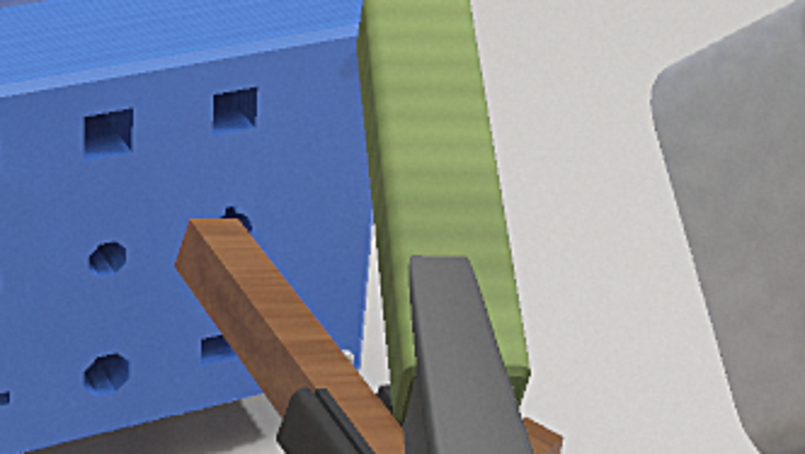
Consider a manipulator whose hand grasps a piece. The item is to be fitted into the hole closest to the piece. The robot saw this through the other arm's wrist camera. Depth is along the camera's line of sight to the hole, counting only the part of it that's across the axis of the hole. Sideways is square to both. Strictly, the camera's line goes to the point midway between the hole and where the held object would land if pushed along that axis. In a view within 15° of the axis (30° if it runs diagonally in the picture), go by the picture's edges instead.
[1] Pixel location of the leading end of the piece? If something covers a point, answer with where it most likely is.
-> [204, 240]

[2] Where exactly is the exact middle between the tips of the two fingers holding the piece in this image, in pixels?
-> [341, 412]

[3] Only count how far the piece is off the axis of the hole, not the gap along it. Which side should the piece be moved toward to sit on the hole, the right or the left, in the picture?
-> left

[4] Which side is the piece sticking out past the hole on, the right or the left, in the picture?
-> right

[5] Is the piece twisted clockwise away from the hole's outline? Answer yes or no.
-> Yes

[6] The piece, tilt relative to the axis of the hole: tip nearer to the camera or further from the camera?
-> Nearer

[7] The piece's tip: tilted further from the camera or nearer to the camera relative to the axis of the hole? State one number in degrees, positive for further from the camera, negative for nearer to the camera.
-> -5

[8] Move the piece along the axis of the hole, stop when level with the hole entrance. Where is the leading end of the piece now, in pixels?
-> [122, 131]

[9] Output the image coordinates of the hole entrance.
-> [108, 134]

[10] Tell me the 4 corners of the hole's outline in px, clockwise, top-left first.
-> [83, 116], [133, 107], [132, 152], [84, 161]

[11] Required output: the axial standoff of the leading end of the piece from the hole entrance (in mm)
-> 38

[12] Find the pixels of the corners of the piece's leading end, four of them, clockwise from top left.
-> [190, 220], [232, 219], [218, 260], [176, 261]

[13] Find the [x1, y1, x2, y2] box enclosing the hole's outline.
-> [83, 107, 133, 161]

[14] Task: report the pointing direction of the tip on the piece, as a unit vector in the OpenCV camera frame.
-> [-0.40, -0.47, 0.78]

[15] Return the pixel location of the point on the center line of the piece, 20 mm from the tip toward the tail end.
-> [259, 314]
